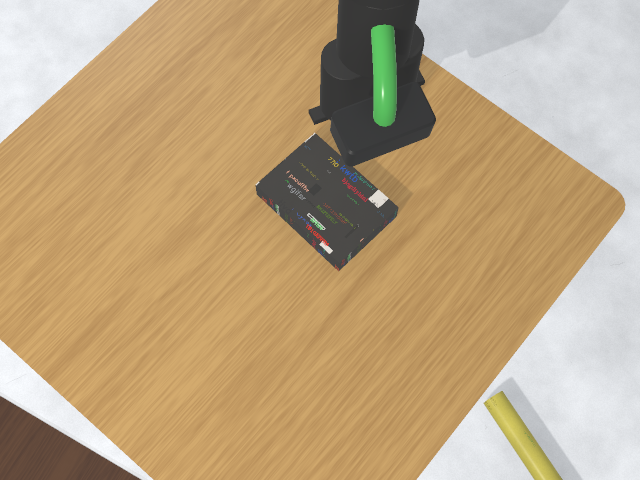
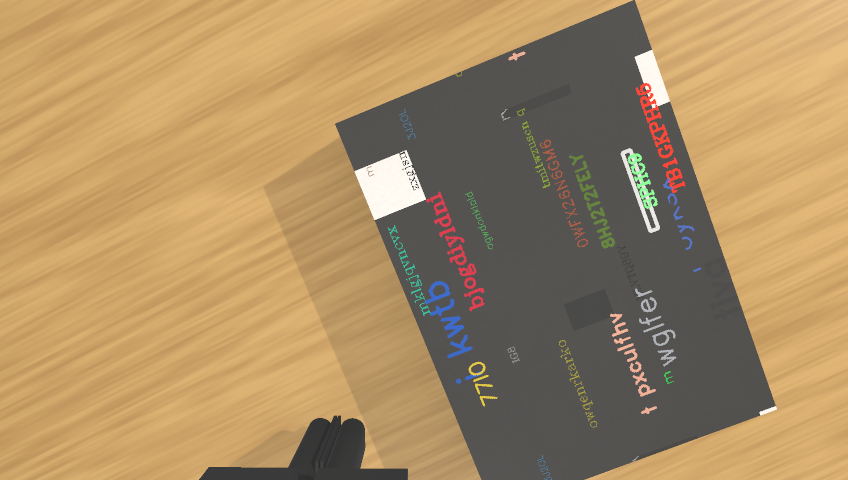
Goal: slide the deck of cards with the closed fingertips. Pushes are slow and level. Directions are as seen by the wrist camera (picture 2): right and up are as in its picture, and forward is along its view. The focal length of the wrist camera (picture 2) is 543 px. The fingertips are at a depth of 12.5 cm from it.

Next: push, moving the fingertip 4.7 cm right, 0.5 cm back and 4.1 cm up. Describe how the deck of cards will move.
It slides along with almost no turn.

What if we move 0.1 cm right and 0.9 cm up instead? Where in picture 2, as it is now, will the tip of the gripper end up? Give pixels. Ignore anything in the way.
(340, 398)
